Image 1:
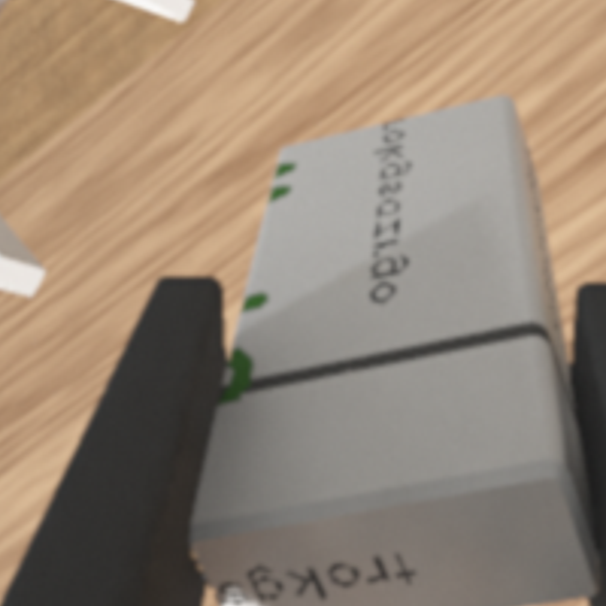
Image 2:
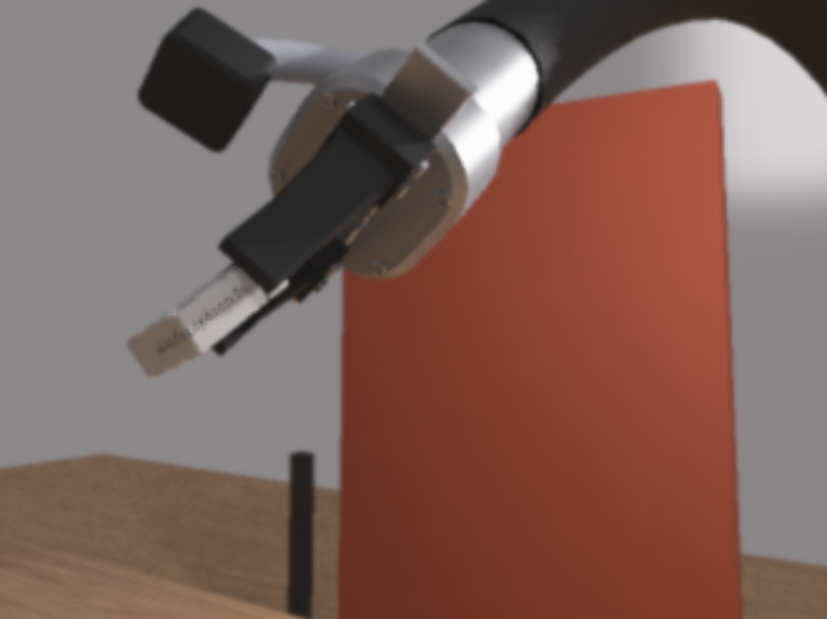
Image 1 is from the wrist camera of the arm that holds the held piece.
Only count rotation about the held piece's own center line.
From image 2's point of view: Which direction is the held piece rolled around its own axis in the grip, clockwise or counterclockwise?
Clockwise

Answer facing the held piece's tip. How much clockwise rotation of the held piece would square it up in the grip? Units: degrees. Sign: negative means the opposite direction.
-18

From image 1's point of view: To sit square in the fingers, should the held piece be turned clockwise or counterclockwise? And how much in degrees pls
Clockwise, 18°

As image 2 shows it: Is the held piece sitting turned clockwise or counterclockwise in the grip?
Clockwise
